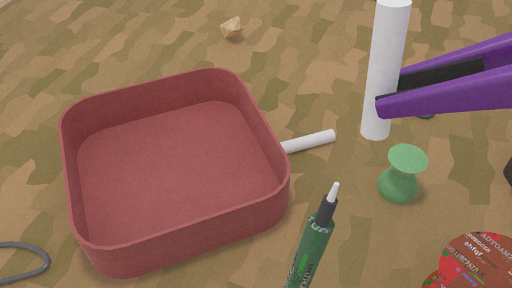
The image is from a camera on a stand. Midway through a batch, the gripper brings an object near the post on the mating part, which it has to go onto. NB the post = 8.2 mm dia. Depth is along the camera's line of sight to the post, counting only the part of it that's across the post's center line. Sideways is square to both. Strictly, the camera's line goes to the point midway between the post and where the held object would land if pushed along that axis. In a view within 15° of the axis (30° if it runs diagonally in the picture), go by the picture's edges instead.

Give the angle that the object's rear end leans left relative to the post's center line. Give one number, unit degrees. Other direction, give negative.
12
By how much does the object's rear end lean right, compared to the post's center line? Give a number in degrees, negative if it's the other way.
-12
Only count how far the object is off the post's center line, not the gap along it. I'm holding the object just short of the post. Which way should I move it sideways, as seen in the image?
Left.
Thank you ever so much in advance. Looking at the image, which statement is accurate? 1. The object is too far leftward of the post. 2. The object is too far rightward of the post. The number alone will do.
2
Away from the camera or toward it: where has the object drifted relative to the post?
Toward it
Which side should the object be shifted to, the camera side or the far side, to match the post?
The far side, 2.8 mm.
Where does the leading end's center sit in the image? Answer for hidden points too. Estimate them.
(374, 132)
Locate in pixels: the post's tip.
(336, 183)
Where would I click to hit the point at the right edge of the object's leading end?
(388, 135)
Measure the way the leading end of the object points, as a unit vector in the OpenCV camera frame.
[0.04, 0.80, 0.60]
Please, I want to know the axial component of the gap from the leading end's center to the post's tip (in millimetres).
34.9 mm
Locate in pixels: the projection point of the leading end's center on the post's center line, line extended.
(360, 123)
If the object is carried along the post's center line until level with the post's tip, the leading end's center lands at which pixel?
(349, 192)
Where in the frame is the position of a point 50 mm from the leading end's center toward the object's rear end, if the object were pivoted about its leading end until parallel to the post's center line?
(423, 17)
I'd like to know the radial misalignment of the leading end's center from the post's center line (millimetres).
7.2 mm
